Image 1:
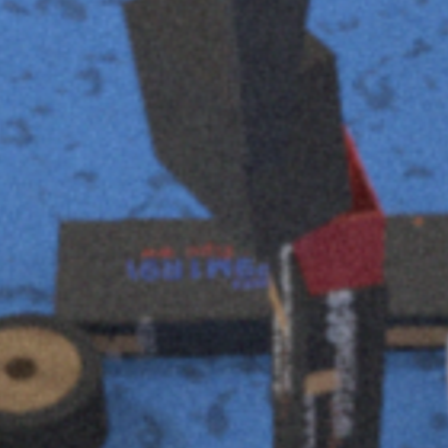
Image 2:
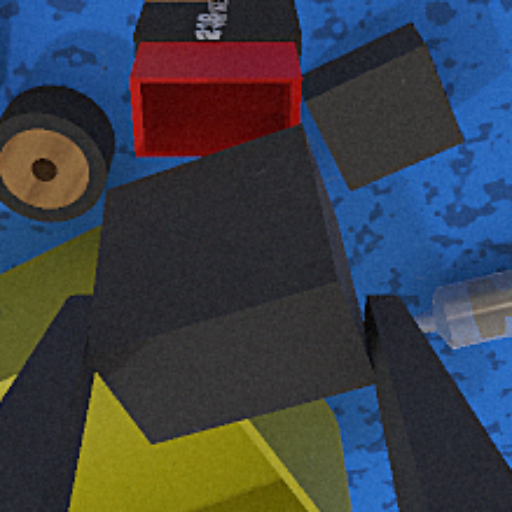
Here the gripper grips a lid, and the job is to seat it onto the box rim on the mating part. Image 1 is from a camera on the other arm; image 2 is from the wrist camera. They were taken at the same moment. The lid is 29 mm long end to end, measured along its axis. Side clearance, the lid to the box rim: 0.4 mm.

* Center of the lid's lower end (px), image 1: (252, 184)
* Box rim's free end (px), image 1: (329, 174)
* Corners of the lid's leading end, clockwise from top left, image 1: (155, 160), (247, 110), (353, 209), (258, 264)
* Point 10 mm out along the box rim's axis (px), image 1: (330, 120)
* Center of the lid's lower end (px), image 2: (224, 203)
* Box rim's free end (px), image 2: (216, 118)
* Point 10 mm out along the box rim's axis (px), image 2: (214, 154)
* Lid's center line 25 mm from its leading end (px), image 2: (234, 343)
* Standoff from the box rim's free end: 1.2 mm
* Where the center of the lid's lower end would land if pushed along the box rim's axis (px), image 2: (224, 198)
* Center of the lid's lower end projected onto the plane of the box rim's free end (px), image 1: (252, 191)
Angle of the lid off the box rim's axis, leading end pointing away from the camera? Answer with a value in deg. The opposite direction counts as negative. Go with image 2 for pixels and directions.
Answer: -6.5
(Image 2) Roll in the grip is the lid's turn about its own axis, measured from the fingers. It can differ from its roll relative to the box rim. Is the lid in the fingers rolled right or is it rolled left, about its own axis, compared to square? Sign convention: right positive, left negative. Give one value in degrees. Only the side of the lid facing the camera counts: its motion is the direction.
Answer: -20.4
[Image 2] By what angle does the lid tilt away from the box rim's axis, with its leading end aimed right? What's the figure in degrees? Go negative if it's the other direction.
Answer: -3.2
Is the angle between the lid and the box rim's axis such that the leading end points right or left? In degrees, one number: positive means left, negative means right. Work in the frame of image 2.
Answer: 3.2
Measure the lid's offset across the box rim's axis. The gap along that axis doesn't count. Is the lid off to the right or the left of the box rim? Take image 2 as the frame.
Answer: It's off to the right.
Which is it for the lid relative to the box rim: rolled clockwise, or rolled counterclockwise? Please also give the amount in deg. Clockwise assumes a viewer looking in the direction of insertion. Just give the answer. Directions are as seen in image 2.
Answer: Counterclockwise, 20.5°
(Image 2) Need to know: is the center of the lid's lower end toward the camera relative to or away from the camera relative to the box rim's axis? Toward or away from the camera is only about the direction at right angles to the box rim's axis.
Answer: Away
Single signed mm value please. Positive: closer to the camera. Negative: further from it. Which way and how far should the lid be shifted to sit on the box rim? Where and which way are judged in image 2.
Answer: 11.5
